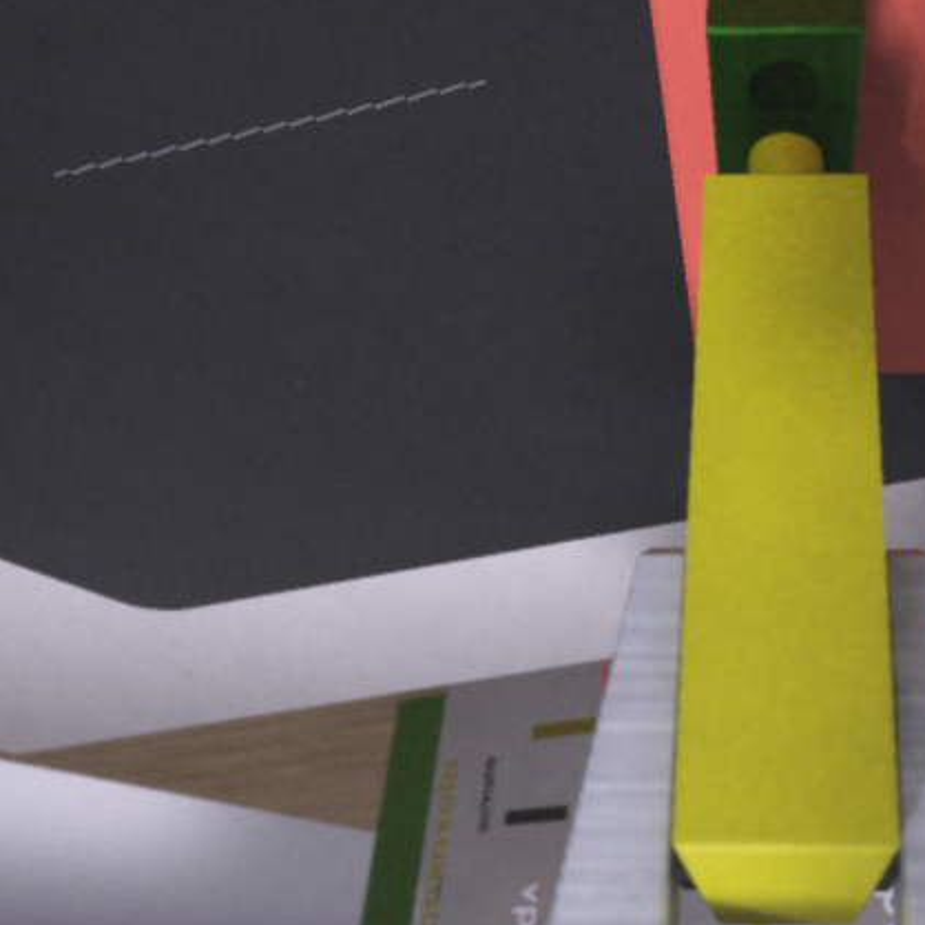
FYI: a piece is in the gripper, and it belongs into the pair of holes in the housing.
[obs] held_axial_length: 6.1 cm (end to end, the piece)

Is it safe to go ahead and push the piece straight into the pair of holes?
Yes. It's lined up and straight, so push it straight in.

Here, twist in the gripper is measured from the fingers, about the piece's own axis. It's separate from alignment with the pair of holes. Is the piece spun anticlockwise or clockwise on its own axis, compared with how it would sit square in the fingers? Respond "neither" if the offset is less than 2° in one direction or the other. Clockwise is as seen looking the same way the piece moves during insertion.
neither
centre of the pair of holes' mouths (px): x=785, y=193
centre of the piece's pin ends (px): x=785, y=255
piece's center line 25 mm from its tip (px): x=785, y=470
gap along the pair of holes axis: 8 mm
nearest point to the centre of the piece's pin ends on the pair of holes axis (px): x=785, y=255
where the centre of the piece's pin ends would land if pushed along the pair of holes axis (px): x=785, y=193
